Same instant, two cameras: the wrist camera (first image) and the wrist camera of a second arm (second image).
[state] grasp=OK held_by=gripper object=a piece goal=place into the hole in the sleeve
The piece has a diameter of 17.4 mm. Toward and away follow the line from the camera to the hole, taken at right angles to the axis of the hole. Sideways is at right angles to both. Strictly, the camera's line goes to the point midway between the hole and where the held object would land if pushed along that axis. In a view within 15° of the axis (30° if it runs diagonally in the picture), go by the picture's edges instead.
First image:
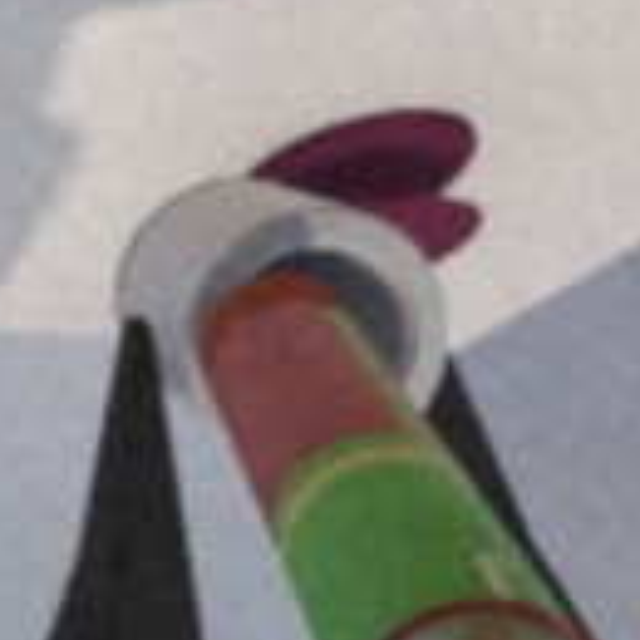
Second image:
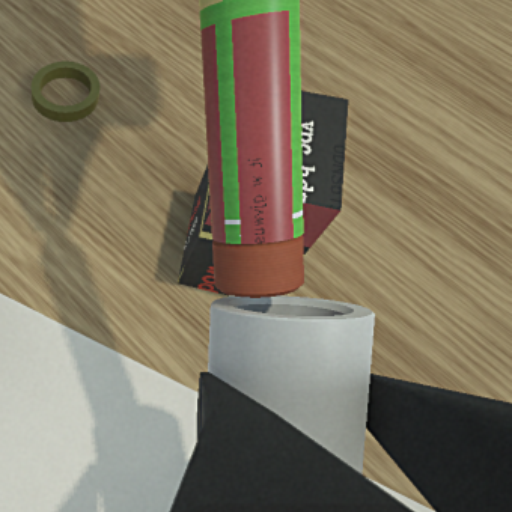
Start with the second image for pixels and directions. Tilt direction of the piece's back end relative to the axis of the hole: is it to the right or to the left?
left

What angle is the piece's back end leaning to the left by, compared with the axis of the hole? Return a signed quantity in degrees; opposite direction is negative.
4.3

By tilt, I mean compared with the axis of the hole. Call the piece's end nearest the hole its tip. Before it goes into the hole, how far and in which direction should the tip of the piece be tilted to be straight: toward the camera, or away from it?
9.2° toward the camera

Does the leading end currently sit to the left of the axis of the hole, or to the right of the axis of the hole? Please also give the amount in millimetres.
left, 6 mm

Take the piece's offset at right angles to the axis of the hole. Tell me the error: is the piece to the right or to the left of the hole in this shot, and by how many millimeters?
To the left, 6 millimeters
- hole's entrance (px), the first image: (316, 340)
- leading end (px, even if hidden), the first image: (274, 344)
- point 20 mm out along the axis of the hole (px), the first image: (376, 372)
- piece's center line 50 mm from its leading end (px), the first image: (370, 517)
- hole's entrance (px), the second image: (288, 306)
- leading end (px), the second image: (258, 287)
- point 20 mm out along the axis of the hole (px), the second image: (294, 209)
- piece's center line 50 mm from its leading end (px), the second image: (249, 32)
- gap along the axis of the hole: 4 mm
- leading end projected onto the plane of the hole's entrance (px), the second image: (257, 304)
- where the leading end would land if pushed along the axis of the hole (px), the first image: (264, 338)
